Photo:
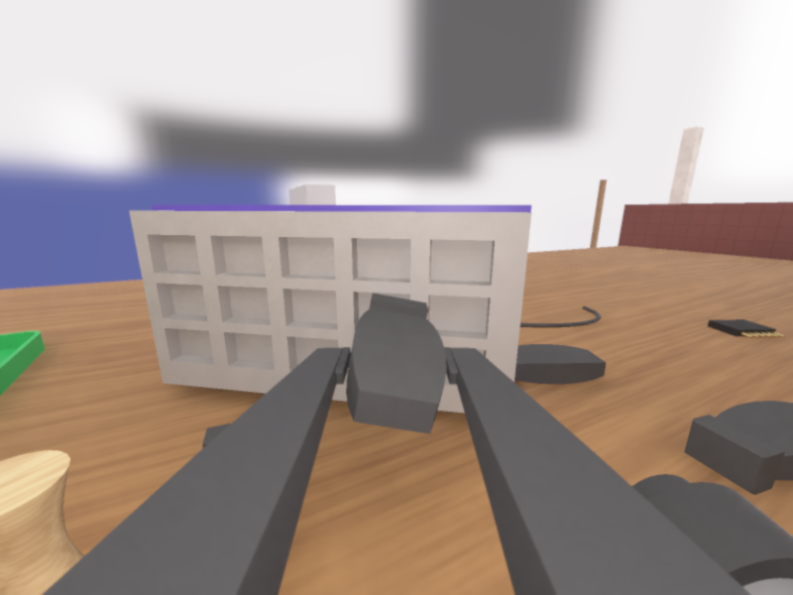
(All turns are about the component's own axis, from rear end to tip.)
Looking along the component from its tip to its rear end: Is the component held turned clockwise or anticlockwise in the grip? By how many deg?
11 degrees anticlockwise
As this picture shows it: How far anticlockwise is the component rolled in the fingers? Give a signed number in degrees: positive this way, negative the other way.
-11
